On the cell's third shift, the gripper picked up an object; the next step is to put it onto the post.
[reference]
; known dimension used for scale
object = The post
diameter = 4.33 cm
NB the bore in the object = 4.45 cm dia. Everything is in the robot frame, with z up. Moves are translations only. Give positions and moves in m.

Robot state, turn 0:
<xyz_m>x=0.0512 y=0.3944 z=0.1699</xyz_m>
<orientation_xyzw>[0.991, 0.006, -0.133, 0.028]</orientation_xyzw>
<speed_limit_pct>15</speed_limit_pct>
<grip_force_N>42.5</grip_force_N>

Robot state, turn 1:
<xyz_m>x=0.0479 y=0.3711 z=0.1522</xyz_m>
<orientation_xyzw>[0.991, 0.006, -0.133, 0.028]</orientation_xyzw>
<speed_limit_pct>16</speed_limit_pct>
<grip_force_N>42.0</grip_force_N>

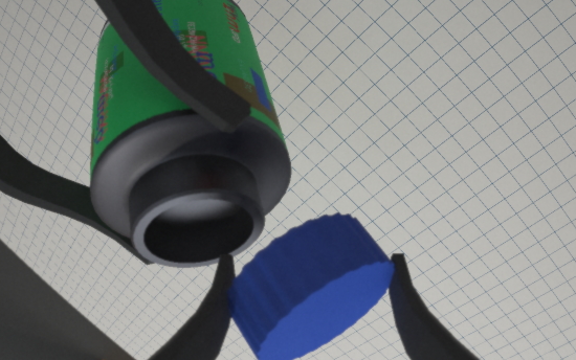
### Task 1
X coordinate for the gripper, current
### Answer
0.0479 m

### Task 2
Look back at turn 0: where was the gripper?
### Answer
x=0.0512 y=0.3944 z=0.1699
